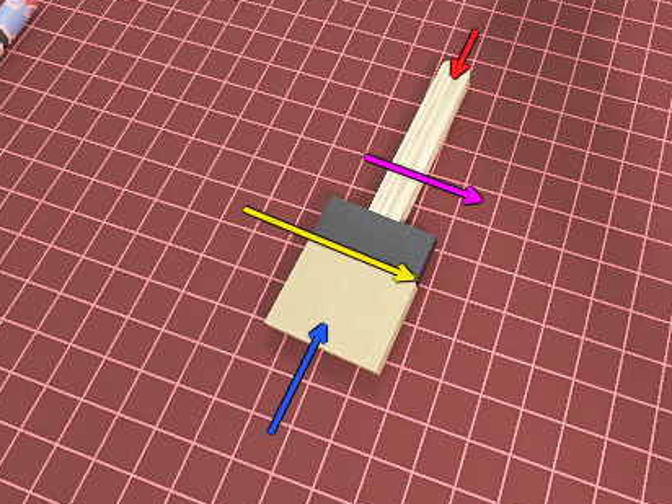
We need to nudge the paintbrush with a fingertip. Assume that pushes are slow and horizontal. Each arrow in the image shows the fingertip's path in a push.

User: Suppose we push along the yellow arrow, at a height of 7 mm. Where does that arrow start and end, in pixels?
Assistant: From (245, 209) to (411, 277)

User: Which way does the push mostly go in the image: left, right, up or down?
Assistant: right

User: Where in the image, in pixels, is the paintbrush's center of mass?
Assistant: (380, 228)

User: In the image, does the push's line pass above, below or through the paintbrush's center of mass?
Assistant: Below it

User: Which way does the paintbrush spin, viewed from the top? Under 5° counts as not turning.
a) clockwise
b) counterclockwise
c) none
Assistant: b
